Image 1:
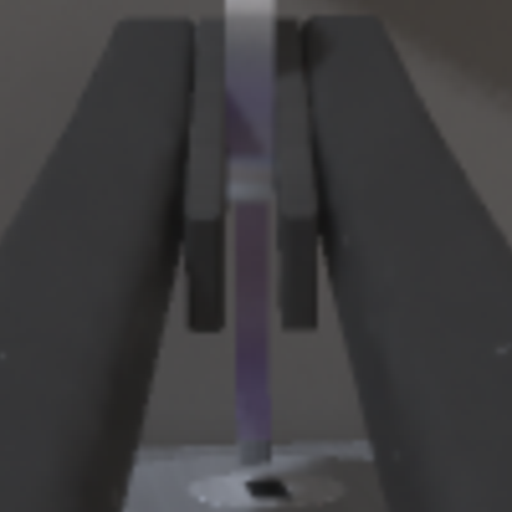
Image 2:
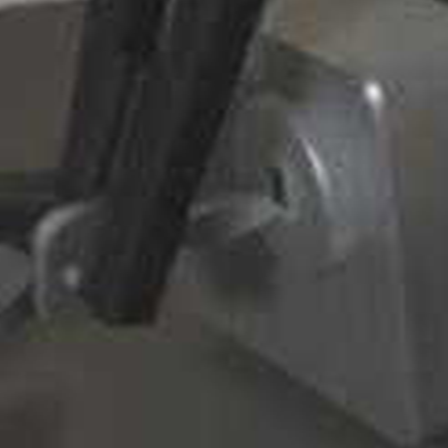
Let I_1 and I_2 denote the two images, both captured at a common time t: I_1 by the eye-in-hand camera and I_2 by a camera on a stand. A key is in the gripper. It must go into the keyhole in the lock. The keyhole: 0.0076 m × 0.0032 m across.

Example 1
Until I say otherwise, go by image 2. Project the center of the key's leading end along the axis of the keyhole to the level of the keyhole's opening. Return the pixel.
(283, 201)
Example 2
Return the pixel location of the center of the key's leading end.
(273, 205)
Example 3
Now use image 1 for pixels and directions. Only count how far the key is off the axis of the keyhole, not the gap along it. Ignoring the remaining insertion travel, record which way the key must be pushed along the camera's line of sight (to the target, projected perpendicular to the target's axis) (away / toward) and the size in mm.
Toward, 2.5 mm
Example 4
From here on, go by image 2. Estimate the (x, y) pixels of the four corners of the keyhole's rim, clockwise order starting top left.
(271, 162), (282, 167), (287, 208), (277, 203)
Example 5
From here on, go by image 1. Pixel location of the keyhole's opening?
(267, 489)
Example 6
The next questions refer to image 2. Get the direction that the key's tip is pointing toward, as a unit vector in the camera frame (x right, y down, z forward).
[0.81, -0.19, 0.56]
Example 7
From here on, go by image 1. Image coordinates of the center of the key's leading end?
(253, 461)
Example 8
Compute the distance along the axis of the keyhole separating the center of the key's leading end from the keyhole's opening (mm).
2.0 mm
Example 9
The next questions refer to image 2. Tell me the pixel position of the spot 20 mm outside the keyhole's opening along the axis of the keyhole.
(177, 224)
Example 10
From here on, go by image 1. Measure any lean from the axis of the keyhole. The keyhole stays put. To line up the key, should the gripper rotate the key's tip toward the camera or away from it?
Rotate the tip 5° toward the camera.
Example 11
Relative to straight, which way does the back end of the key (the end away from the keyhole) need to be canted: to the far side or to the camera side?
Far side
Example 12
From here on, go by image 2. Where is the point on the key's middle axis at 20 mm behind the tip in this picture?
(172, 237)
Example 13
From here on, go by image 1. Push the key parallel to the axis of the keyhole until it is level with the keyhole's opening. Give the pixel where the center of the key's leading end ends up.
(253, 483)
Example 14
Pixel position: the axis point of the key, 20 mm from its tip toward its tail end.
(251, 238)
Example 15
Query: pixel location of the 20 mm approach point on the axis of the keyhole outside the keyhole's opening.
(267, 262)
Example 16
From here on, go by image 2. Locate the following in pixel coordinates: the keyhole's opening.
(279, 185)
